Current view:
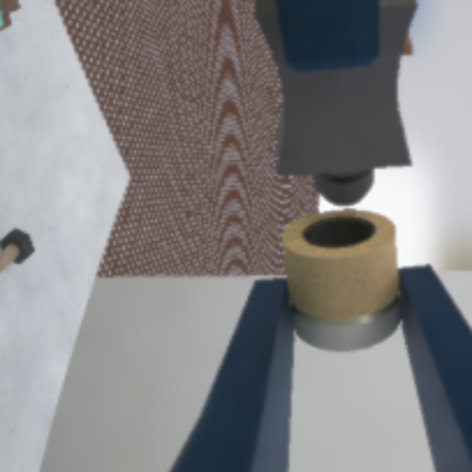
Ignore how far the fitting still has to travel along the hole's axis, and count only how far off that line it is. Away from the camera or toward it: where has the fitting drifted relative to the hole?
Away from it
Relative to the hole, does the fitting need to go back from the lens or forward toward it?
Forward toward the lens, 11.3 mm.
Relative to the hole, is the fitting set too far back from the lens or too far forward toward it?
Too far back from the lens, 11.3 mm.
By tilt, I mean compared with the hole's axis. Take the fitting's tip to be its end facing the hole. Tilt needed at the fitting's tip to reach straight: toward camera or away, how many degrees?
Toward, 21°
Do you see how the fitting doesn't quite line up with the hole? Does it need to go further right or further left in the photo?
It needs to go further left.
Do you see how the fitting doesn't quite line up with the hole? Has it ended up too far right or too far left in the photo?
It's ended up too far right.
